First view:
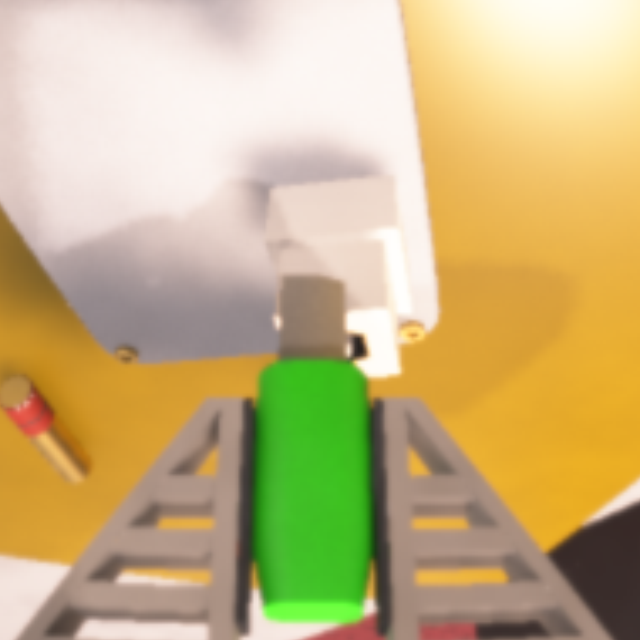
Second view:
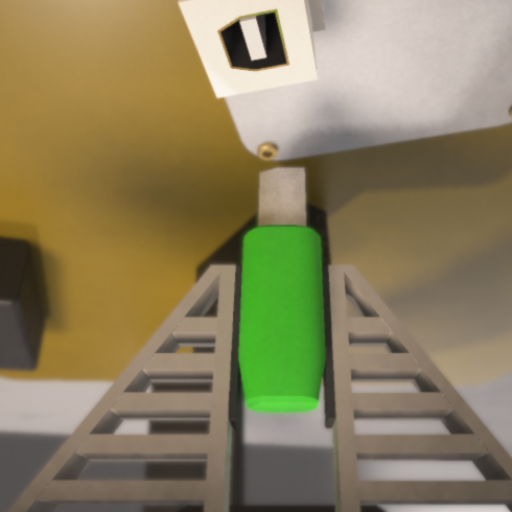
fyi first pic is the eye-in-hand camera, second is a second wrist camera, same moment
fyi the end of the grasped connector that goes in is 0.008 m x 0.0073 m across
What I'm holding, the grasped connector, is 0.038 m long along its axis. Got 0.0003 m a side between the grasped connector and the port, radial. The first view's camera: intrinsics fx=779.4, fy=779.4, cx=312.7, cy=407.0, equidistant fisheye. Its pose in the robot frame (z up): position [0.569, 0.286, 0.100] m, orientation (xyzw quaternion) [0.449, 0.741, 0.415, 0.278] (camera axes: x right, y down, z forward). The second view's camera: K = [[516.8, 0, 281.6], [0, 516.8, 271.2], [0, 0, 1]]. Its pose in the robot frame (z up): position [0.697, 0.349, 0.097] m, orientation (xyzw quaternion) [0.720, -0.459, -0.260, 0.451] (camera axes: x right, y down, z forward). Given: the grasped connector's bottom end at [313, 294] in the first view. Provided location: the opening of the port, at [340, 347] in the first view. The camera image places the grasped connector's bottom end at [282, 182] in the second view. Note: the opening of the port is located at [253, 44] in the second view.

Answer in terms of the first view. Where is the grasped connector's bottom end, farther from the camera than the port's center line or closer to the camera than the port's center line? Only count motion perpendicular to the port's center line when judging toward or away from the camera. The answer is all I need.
Closer
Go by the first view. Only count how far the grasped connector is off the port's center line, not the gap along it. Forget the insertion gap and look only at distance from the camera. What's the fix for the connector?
Move it away from the camera.
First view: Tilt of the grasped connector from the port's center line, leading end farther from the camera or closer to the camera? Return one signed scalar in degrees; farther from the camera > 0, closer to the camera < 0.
-1.4
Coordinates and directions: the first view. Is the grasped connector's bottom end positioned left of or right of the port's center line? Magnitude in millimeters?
Left, 3.7 mm
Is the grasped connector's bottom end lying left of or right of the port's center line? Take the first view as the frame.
Left
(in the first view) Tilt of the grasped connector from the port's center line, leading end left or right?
Left
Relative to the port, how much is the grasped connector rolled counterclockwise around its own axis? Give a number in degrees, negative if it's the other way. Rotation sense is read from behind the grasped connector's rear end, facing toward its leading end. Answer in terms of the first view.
-11.2
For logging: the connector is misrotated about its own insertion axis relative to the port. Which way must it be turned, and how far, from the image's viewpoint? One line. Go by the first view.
counterclockwise 11.2 degrees
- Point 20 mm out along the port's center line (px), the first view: [336, 472]
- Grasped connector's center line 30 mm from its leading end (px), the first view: [313, 540]
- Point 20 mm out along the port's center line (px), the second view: [256, 158]
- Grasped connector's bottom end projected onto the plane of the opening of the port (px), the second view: [280, 148]
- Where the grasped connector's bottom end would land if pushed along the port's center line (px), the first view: [315, 247]
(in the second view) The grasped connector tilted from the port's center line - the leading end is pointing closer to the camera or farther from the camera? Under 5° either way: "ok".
ok
